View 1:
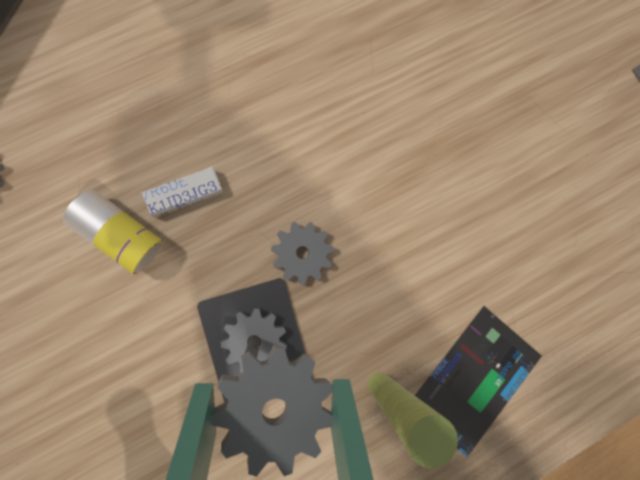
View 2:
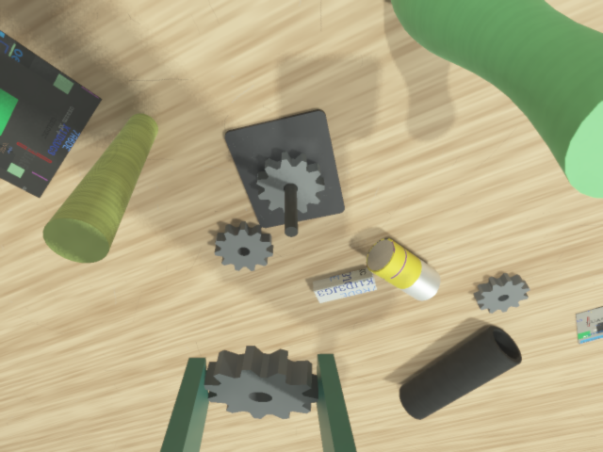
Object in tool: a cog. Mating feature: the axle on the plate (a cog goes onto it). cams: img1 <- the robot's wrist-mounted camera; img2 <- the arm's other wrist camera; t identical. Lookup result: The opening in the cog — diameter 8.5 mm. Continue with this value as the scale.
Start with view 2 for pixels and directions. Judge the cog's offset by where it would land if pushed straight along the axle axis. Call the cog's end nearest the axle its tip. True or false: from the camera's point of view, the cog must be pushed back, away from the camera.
True
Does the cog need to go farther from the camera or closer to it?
Farther from the camera, by 1.2 mm.
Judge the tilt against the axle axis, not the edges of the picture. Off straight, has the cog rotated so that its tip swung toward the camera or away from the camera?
Toward the camera
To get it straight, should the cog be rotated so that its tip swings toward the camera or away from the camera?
Away from the camera
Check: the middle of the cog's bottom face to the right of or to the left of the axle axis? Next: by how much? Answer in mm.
11.0 mm left
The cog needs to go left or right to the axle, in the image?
Right
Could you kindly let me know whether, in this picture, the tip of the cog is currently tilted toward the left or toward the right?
The tip is tilted toward the right.
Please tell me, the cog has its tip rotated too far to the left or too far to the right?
Too far to the right.
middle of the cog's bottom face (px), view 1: (272, 405)
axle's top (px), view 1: (251, 354)
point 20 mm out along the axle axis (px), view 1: (249, 363)
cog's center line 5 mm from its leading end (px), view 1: (274, 409)
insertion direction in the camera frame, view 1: [-0.11, 0.05, 0.99]
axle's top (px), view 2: (291, 232)
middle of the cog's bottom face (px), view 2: (263, 373)
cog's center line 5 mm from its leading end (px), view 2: (261, 387)
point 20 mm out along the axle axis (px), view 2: (291, 259)
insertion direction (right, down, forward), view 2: [-0.03, -0.66, 0.75]
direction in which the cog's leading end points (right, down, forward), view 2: [0.06, -0.69, 0.72]
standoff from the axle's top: 79.0 mm
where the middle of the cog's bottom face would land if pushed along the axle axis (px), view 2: (270, 230)
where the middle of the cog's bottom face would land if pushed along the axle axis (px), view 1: (272, 356)
